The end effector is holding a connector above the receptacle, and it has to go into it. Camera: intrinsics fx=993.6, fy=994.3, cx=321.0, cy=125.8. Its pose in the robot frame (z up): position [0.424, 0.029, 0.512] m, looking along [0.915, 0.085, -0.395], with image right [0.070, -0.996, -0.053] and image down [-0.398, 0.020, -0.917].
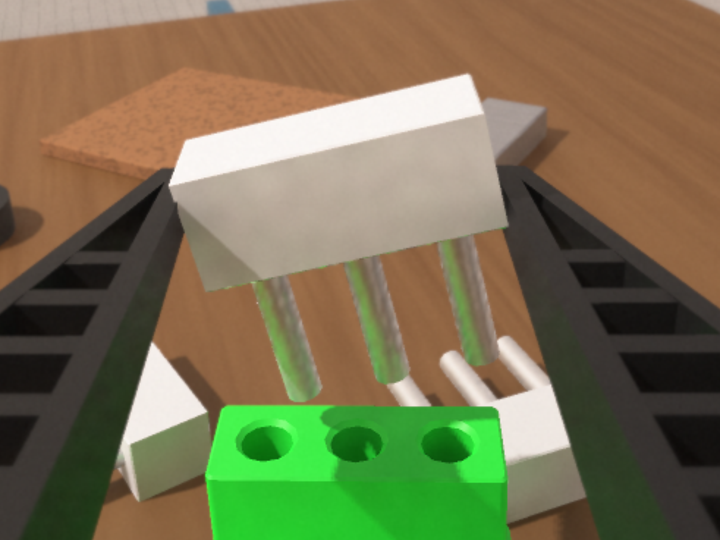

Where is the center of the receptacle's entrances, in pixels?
(356, 439)
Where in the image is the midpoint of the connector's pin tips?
(392, 372)
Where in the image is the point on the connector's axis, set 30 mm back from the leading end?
(336, 172)
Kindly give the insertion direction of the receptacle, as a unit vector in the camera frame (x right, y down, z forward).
[0.05, 0.92, 0.39]
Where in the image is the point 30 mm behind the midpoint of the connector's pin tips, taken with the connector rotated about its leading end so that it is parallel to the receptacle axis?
(386, 168)
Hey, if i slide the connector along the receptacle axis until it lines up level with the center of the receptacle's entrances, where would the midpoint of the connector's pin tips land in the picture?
(393, 420)
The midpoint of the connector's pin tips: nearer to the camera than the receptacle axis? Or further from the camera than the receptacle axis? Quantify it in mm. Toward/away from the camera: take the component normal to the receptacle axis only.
further, 3.6 mm
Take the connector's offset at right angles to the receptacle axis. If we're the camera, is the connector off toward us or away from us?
away from us
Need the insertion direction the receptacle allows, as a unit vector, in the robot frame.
[0.00, 0.00, -1.00]
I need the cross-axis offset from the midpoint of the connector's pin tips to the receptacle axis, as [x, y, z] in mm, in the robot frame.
[-3.8, 4.9, 0.0]
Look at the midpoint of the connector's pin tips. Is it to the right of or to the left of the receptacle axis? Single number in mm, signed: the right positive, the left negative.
+5.1
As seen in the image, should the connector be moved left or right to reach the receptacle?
Left
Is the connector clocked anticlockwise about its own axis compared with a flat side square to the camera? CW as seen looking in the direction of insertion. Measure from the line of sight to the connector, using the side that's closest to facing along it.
no
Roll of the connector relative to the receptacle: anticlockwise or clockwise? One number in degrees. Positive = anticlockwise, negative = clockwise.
+3
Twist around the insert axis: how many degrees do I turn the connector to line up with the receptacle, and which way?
3°, clockwise
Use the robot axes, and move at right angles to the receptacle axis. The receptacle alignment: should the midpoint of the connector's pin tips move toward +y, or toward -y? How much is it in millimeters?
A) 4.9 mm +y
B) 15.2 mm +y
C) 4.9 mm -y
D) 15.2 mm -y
A
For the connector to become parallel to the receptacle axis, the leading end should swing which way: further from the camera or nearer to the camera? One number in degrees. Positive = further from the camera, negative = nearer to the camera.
+1
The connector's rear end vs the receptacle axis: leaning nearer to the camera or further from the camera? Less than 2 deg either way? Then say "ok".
ok
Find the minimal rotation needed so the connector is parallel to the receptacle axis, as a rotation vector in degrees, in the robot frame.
[12, -1, 0]
